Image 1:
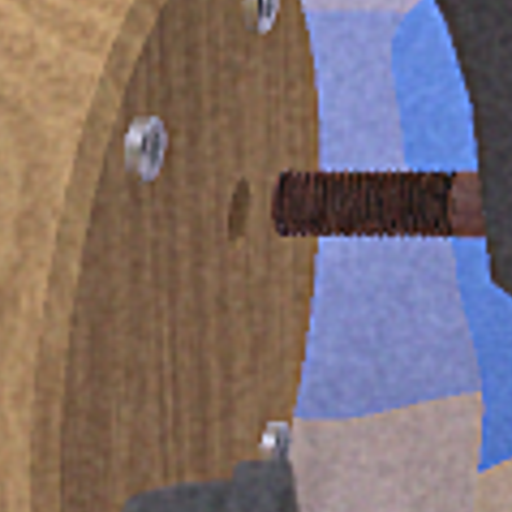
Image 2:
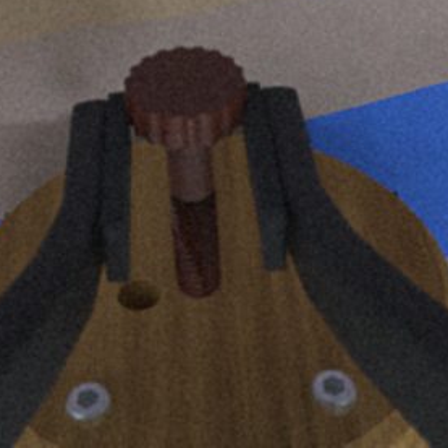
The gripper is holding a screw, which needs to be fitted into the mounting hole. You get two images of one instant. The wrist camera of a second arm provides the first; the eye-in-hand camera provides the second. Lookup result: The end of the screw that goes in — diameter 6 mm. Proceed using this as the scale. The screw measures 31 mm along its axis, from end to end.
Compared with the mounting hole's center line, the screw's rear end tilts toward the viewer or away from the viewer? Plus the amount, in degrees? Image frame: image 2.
toward, 5.4 degrees
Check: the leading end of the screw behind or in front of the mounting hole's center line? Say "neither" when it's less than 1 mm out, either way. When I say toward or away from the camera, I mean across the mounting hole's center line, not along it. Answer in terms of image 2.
in front
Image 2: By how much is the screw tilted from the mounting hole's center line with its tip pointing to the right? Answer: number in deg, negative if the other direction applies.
0.7
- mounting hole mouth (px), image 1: (239, 214)
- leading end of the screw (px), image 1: (281, 202)
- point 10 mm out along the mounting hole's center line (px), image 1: (346, 224)
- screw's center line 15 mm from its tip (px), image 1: (449, 203)
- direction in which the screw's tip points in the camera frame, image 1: [-0.99, 0.02, 0.14]
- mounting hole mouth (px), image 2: (139, 293)
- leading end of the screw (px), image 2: (198, 282)
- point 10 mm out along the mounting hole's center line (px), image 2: (134, 232)
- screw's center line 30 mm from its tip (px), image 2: (185, 90)
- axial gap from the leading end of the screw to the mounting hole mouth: 0.0068 m
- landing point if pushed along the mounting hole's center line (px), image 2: (201, 324)
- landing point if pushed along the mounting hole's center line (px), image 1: (205, 195)
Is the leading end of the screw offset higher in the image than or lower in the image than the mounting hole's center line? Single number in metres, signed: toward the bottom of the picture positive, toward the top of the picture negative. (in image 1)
-0.0013
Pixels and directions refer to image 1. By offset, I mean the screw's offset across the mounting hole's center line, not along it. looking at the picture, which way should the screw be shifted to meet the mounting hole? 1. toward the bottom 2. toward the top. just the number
1
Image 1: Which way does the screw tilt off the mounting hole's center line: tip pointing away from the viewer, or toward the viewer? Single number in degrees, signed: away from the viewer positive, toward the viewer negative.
2.3
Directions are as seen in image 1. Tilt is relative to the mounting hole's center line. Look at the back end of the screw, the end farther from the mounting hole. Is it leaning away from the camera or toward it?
Toward it
